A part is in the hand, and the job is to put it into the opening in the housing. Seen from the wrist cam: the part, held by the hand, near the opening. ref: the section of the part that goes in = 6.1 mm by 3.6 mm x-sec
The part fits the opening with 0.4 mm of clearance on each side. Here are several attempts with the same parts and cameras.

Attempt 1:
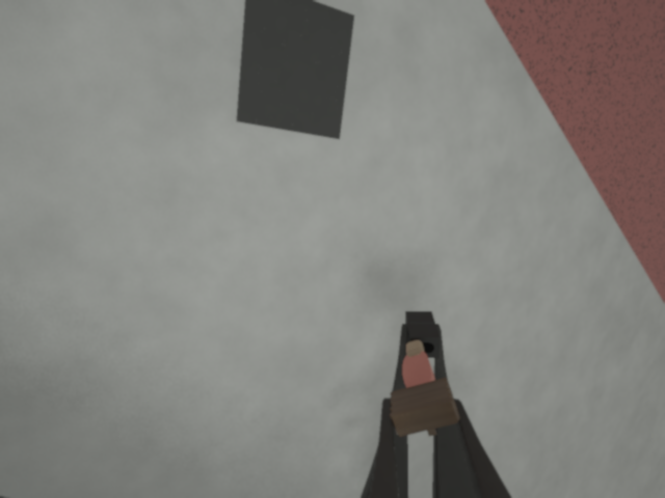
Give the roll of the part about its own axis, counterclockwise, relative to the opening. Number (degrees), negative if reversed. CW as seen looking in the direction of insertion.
19
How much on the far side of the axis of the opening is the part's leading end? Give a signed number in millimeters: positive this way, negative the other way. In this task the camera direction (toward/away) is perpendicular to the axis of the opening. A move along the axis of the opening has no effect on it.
-2
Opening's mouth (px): (424, 347)
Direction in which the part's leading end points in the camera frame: [0.15, -0.13, 0.98]

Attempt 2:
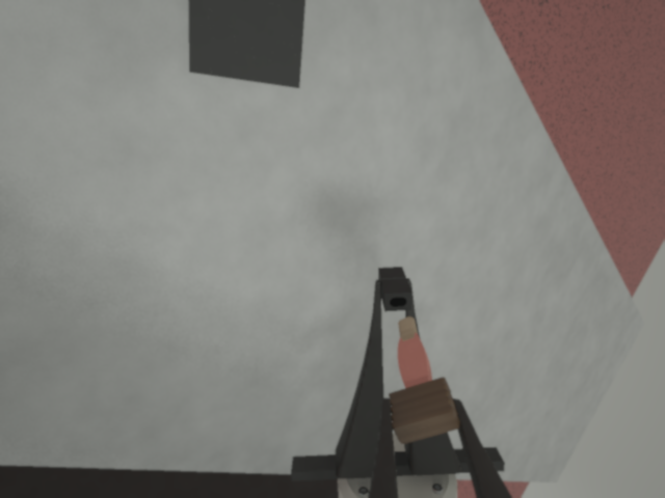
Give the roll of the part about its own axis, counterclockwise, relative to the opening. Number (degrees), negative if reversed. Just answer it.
22
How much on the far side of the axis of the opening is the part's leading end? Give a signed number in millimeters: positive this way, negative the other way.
-1
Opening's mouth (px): (398, 302)
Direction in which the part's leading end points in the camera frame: [0.07, -0.36, 0.93]

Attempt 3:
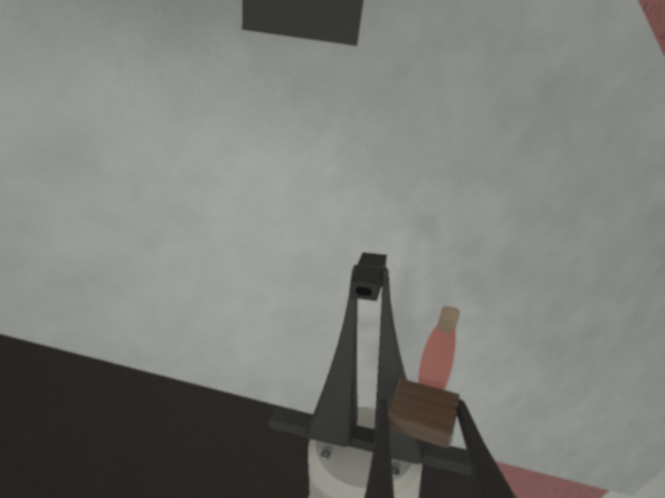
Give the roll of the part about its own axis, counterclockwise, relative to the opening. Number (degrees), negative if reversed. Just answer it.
2
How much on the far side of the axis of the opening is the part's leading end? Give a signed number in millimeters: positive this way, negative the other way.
-9
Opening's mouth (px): (363, 291)
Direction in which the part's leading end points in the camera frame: [0.40, -0.49, 0.77]

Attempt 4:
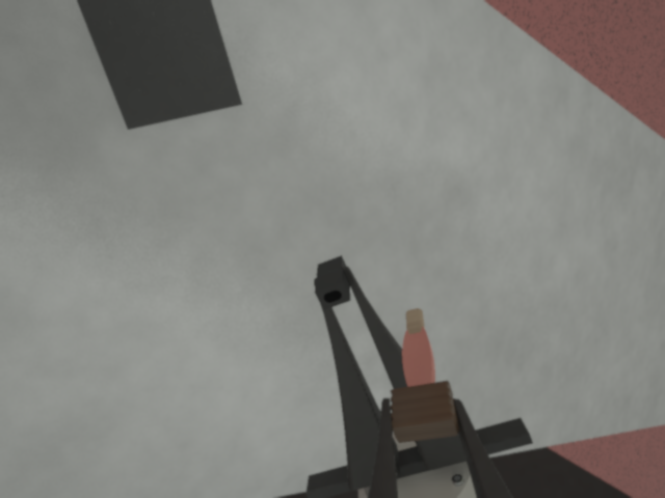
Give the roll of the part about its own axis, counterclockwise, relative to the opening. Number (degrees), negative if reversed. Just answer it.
-3
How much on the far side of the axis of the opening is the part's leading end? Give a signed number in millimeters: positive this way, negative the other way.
8
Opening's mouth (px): (332, 296)
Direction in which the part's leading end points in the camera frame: [0.13, -0.45, 0.88]
